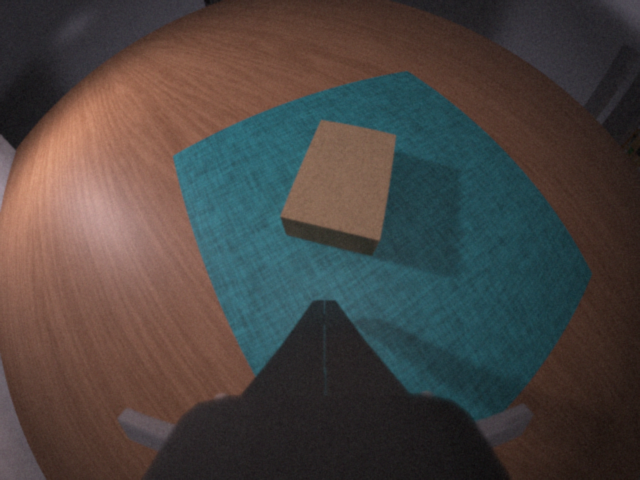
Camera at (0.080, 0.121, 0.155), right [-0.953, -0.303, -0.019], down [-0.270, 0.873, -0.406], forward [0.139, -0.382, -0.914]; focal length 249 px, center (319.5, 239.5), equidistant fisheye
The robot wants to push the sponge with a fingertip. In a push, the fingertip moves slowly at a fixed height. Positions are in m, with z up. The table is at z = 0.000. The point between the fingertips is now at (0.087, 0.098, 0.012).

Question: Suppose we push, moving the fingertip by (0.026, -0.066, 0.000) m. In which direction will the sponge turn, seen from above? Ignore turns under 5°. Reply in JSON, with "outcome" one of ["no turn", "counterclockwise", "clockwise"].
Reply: {"outcome": "clockwise"}
